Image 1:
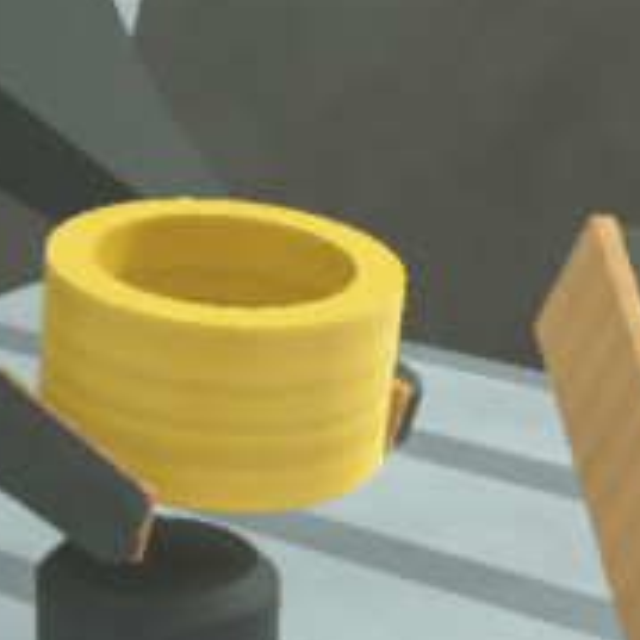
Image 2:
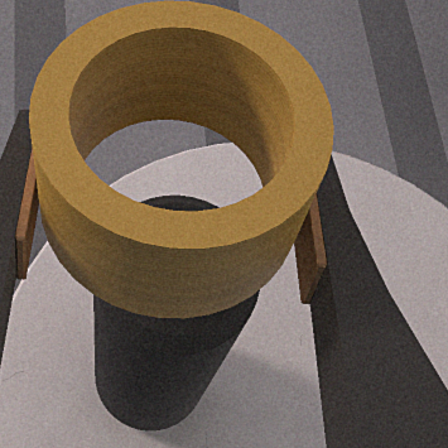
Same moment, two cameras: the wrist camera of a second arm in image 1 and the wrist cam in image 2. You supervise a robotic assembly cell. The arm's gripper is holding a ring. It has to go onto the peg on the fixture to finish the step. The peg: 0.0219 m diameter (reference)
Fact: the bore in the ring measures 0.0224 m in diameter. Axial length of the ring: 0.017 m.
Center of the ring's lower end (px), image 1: (206, 435)
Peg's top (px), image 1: (156, 554)
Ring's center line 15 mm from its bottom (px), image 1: (221, 276)
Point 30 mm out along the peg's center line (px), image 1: (155, 236)
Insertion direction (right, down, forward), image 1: [0.06, 0.95, 0.31]
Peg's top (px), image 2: (178, 266)
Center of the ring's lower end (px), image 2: (169, 197)
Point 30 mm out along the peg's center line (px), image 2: (207, 159)
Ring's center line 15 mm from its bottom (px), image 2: (181, 122)
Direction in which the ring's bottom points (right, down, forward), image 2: [-0.06, 0.52, 0.85]
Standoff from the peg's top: 12 mm
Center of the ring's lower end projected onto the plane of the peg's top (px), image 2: (162, 236)
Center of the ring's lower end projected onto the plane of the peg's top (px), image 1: (205, 561)
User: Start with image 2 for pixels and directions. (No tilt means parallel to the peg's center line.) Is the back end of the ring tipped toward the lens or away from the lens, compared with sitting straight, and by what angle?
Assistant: Away from the lens, 5.8°
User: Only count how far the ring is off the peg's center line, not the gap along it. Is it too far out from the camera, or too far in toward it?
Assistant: Too far out from the camera, 4 mm.
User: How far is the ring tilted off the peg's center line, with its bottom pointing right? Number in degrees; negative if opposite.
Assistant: 1.5
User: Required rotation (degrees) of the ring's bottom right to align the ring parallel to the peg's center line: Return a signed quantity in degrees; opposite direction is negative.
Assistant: -1.5
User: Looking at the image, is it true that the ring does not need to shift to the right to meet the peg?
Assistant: No
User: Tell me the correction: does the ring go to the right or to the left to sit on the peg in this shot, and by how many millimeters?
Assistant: To the right, 3 millimeters
